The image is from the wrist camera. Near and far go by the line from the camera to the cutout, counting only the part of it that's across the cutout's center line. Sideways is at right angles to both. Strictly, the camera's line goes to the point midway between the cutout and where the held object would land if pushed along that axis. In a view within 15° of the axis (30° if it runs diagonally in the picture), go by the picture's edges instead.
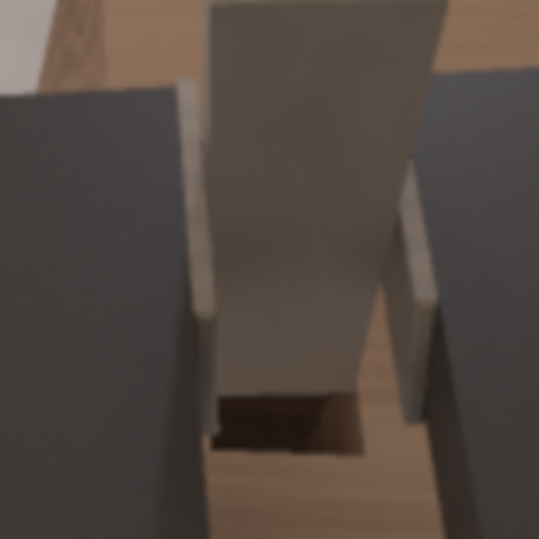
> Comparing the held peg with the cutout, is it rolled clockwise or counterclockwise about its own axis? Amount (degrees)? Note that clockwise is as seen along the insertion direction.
0°
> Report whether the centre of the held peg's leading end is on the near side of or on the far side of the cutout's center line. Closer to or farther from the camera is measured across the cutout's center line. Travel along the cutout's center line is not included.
near side
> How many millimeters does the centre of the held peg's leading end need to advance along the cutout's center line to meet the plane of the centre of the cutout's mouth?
8.9 mm
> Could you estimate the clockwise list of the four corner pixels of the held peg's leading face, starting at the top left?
x=202, y=297, x=346, y=293, x=353, y=393, x=206, y=396
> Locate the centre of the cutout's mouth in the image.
x=283, y=400
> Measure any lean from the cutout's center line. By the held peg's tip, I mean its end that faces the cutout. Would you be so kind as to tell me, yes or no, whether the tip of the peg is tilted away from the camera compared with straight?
Yes
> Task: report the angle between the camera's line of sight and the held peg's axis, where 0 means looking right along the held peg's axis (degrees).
17
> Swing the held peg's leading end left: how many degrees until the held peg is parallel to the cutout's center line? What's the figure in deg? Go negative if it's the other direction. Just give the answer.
+5
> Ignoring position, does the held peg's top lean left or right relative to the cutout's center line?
left
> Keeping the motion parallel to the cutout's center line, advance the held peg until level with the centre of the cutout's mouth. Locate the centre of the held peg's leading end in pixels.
x=246, y=414
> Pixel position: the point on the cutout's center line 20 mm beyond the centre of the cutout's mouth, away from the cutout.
x=361, y=233
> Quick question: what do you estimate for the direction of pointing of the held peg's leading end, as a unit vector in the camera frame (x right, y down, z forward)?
[0.03, 0.48, 0.88]
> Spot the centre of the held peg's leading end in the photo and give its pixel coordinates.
x=277, y=344
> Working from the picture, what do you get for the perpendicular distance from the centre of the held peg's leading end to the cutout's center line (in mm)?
2.7
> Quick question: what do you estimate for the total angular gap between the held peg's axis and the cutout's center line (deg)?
17
